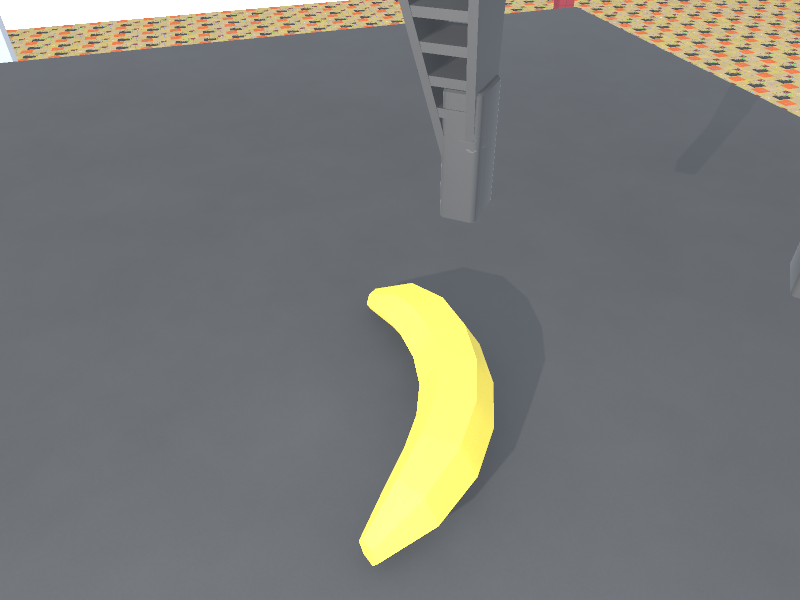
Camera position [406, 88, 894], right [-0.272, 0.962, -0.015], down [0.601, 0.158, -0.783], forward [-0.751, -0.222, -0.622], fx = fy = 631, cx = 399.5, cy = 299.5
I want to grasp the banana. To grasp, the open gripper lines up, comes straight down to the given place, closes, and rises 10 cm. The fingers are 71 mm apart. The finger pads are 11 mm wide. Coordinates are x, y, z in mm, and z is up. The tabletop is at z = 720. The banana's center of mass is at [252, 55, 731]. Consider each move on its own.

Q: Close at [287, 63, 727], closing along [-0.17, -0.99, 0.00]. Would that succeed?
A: Yes

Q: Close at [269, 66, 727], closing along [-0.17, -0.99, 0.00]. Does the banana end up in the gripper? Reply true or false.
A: true

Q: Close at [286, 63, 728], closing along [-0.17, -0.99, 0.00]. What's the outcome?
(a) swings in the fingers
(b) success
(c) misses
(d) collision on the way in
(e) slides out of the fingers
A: b
